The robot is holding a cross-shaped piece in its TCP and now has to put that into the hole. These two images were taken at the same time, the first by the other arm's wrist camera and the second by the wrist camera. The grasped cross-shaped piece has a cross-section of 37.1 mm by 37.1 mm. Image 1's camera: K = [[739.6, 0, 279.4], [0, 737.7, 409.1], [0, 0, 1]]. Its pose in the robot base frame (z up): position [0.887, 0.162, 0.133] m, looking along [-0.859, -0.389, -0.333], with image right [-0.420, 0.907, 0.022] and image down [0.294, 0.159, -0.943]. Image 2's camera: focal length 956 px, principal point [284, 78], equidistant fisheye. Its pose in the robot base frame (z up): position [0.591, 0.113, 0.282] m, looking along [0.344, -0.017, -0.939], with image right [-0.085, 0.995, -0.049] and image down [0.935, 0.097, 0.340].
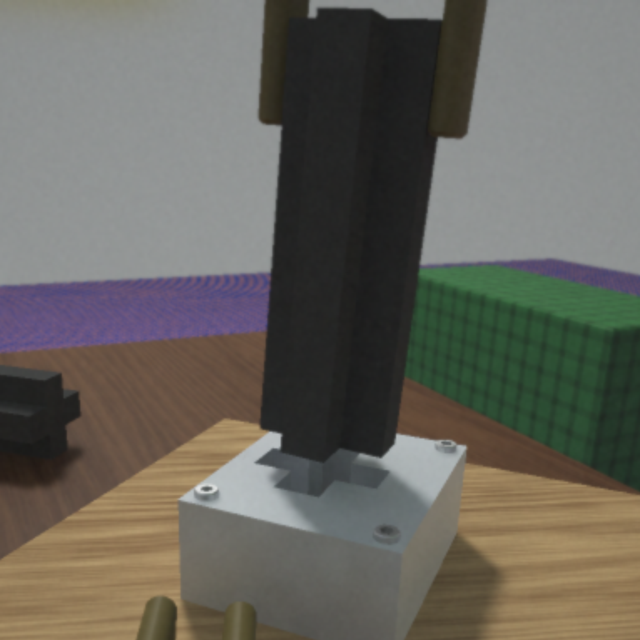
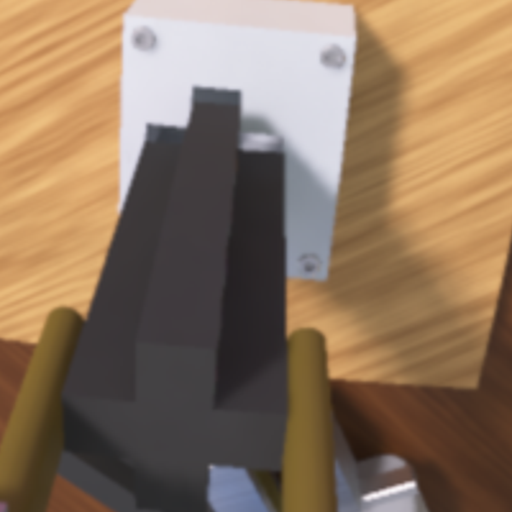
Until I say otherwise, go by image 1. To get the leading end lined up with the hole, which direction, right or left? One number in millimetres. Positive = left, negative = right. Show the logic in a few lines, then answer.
Leading end at [326, 436], hole at [321, 467]
Gap along the axis ≈ 10.0 mm
Pushed straight in, it lands at [325, 467]
Its miss has a component of 3.7 px right
Scale that way ≈ 3.42 px/mm
Offset = 3.7 / 3.42 = 1.1 mm
Answer: +1.1
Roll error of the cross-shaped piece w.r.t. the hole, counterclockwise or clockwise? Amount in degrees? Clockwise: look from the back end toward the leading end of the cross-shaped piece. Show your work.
Across its leading end, its midline runs from [268, 422] to [388, 450]
Matched to the hole, that would run from [268, 422] to [388, 450]
So it's rolled about 0°
Answer: 0 degrees
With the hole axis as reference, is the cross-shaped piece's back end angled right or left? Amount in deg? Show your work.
Leading end at [326, 436]
50 mm back along its center line: [345, 262]
If it were straight, that would be at [334, 261]
The difference has a component of 10.4 px right
At about 3.78 px/mm, that's 10.4 / 3.78 = 2.8 mm
Its back end leans asin(2.8 / 50) = 3° that way, so its leading end points left
Answer: 3 degrees right
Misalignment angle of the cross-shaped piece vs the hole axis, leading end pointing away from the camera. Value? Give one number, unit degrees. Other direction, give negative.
0
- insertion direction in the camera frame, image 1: [-0.02, 0.94, 0.33]
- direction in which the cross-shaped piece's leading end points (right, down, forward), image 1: [-0.08, 0.94, 0.34]
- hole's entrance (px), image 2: [213, 152]
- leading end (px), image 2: [213, 168]
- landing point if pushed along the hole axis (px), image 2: [217, 153]
